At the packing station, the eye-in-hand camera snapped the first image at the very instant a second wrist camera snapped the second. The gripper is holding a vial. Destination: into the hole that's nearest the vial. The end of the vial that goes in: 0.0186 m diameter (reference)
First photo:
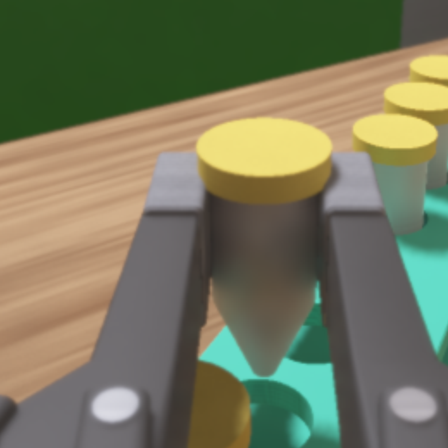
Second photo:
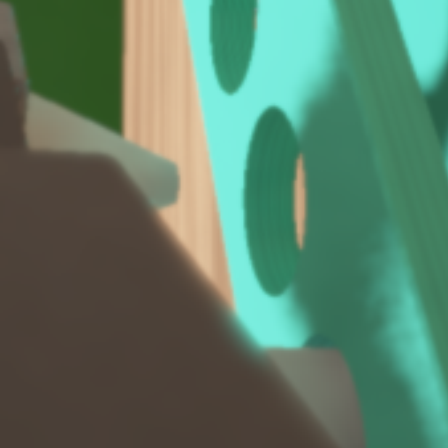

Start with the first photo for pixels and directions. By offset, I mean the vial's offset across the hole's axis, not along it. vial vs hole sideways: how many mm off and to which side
1 mm, right
